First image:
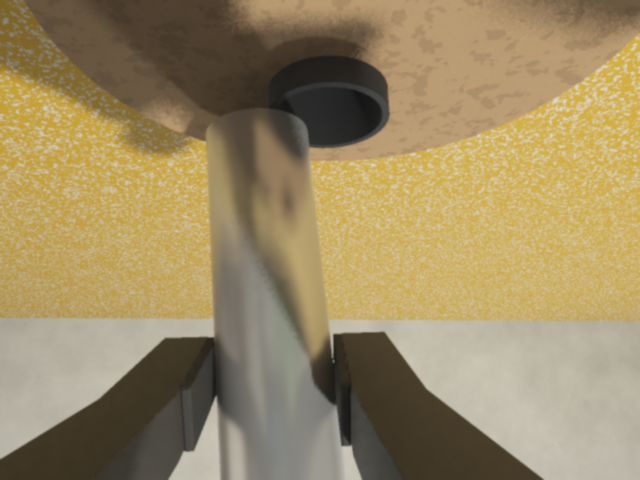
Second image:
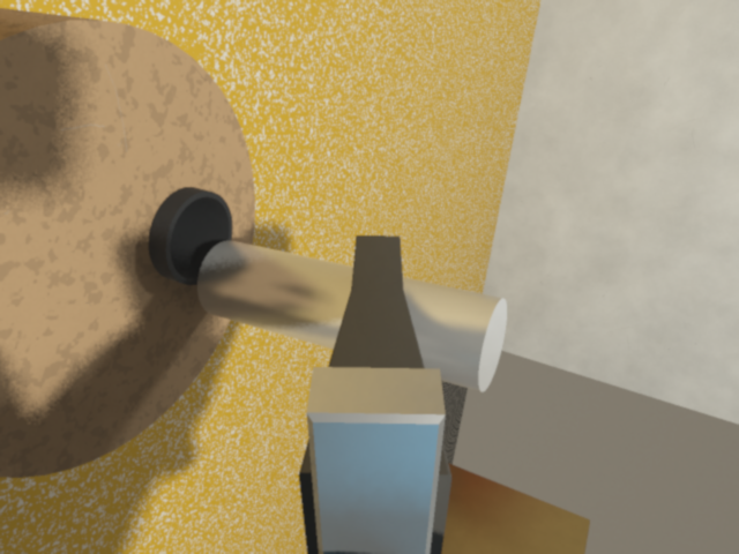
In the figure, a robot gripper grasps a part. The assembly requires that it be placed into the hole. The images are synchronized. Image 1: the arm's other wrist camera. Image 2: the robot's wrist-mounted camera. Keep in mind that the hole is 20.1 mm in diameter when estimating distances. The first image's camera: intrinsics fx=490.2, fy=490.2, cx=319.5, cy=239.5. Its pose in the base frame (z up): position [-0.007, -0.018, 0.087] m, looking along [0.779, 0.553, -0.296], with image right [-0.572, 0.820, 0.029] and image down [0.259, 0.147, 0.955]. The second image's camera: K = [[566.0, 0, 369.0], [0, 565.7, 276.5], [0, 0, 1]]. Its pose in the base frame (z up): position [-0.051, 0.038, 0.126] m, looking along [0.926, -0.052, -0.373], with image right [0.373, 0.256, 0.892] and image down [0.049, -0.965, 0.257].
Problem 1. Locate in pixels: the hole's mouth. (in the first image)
(328, 119)

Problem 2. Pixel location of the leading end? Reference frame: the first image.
(257, 136)

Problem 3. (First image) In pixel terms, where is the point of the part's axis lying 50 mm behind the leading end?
(278, 410)

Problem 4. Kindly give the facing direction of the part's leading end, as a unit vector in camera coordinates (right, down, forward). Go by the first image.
[-0.11, -0.95, 0.30]

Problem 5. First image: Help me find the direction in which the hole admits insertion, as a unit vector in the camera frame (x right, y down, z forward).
[-0.03, -0.95, 0.30]

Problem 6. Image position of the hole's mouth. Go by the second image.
(201, 239)

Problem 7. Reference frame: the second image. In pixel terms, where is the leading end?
(224, 278)

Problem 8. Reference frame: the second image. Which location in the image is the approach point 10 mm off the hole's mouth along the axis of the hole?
(235, 249)

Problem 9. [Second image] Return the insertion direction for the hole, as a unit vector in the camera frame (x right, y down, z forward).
[-0.89, -0.26, 0.37]

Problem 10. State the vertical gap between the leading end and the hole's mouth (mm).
0.9 mm

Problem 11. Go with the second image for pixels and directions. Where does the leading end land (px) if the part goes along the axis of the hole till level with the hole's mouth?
(221, 277)

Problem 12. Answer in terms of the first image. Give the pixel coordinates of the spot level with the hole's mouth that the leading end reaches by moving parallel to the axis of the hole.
(257, 132)

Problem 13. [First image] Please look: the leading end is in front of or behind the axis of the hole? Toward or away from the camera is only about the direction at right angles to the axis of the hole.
Behind

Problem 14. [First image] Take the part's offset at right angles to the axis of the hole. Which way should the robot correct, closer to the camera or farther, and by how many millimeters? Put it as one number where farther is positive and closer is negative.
-4.8 mm

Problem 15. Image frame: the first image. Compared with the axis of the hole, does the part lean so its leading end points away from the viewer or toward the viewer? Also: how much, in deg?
0 degrees

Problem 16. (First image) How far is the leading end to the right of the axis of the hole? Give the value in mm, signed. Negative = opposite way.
-13.4

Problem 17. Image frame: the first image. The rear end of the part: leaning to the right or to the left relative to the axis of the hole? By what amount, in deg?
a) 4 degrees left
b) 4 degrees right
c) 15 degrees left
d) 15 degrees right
b

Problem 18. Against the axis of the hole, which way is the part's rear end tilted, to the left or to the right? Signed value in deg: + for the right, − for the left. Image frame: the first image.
4

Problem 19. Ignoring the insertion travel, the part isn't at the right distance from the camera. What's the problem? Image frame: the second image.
It's too far from the camera.

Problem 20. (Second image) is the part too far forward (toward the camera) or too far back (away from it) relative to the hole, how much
too far back, 12.1 mm
